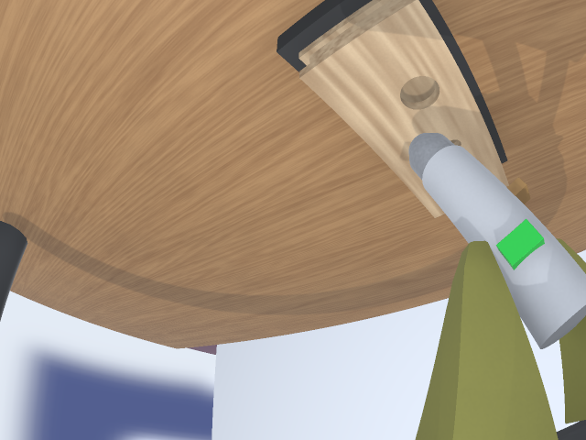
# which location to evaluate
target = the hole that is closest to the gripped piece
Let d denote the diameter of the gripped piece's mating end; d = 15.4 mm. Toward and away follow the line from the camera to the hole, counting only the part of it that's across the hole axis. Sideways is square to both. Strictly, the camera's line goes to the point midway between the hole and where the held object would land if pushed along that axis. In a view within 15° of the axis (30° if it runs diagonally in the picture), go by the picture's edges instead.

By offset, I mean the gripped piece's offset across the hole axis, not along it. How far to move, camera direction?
2.1 mm toward the camera.
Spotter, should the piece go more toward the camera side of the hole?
Yes
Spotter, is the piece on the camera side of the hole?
No
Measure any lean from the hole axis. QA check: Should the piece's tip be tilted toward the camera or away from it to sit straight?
The tip should be tilted 7° toward the camera.
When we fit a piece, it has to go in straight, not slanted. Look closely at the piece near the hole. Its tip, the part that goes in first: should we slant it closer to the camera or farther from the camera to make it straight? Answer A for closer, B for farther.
A
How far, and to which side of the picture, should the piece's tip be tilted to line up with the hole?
19° to the right
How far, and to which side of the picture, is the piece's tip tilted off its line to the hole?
19° to the left
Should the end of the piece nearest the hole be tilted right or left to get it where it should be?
right
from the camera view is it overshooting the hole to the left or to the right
to the left
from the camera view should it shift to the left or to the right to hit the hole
to the right
